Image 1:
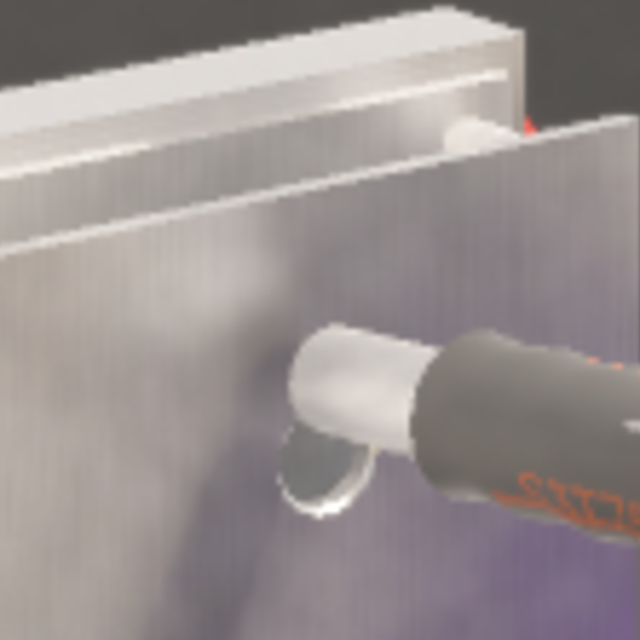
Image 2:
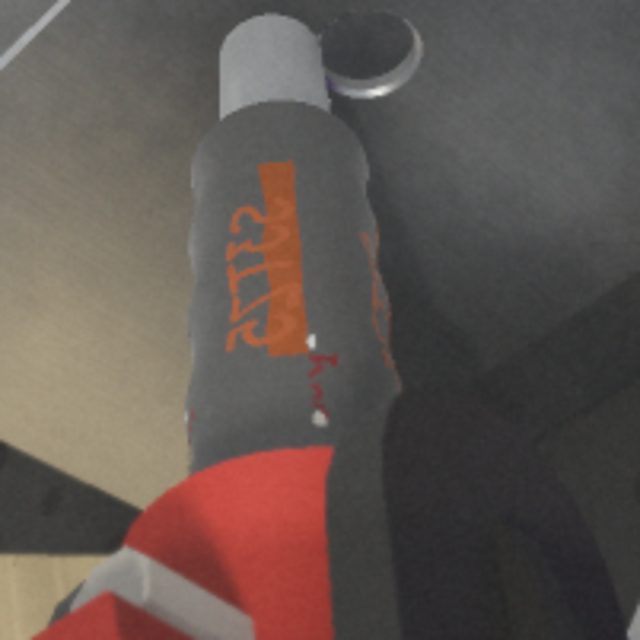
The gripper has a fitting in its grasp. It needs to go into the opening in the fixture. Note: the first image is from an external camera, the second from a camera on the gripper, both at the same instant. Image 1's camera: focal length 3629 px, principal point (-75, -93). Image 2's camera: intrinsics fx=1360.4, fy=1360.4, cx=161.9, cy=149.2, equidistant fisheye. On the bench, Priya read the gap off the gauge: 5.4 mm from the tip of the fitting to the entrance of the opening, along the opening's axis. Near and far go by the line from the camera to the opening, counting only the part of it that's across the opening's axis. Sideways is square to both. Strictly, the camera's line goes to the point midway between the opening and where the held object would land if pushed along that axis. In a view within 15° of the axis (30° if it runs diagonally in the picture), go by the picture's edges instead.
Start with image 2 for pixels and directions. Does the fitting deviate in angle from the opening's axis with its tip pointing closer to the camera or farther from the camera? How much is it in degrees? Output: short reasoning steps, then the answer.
Tip at (270, 58)
50 mm back along its center line: (299, 503)
If it were straight, that would be at (321, 571)
The difference has a component of 63.5 px closer to the camera
At about 9.2 px/mm, that's 63.5 / 9.2 = 6.9 mm
Its back end leans asin(6.9 / 50) = 8° that way, so its tip points farther from the camera
Answer: 8° farther
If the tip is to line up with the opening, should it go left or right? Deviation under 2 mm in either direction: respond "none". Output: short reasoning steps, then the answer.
Tip at (270, 58), opening at (367, 54)
Gap along the axis ≈ 5.4 mm
Pushed straight in, it lands at (266, 21)
Its miss has a component of 94.2 px left
Scale that way ≈ 11.17 px/mm
Offset = 94.2 / 11.17 = 8.4 mm
Answer: right
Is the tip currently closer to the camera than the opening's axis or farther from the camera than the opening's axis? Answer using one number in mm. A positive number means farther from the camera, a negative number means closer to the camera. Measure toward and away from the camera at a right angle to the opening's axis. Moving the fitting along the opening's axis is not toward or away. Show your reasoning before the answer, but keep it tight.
Image 2: tip at (270, 58), opening at (367, 54)
Image 1: tip at (329, 378), opening at (328, 457)
Let g be the gap along the axis, d the offset away from image 2's camera, and s the offset to the right in image 2
s ≈ -8.4 mm
In image 2 it looks -1.3 mm out along the axis: 0.61 g + 0.79 d + 0.04 s = -1.3
In image 1 it looks -5.7 mm across the axis (down is positive): 1.0 d + 0.04 s = -5.7
Solving: g = 5.4 mm, d = -5.4 mm
Answer: -5.4
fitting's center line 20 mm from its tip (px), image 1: (494, 420)
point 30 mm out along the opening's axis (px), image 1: (554, 577)
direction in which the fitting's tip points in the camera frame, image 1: [-0.54, -0.05, 0.84]
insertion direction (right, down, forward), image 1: [-0.48, -0.18, 0.86]
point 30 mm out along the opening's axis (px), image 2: (413, 299)
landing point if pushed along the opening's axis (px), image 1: (292, 360)
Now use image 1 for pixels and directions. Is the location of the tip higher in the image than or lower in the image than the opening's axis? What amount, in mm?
5.8 mm higher
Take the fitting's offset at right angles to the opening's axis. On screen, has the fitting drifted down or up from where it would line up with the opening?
Up
